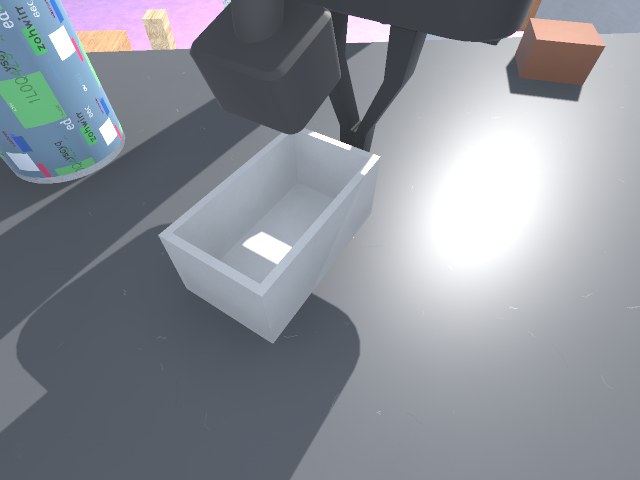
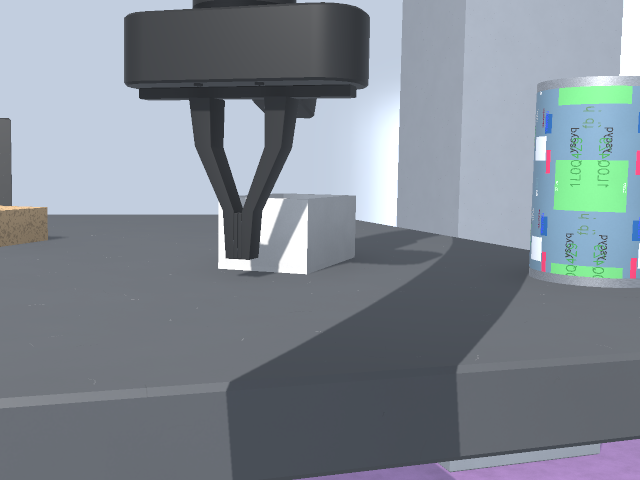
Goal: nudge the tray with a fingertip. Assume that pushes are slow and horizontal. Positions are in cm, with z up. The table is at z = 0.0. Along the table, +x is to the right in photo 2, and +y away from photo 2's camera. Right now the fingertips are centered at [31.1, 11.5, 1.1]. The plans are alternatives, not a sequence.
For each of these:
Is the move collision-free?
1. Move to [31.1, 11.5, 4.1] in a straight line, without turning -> Yes.
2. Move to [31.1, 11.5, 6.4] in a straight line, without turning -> Yes.
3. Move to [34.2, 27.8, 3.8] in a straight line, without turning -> No.
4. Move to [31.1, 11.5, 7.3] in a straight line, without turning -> Yes.
